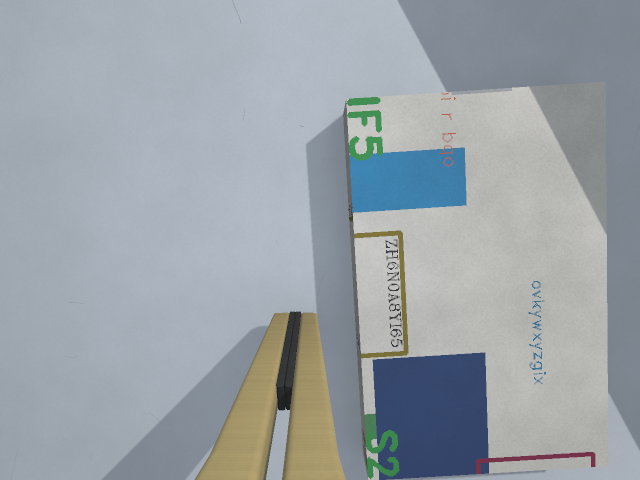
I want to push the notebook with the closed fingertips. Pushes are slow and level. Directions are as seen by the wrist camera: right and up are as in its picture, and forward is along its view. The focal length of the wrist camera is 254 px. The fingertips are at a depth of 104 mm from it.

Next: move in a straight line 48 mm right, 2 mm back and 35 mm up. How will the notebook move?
It slides, and turns clockwise by about 20° (seen from above).

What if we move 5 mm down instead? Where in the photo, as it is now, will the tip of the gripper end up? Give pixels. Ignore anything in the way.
(295, 333)
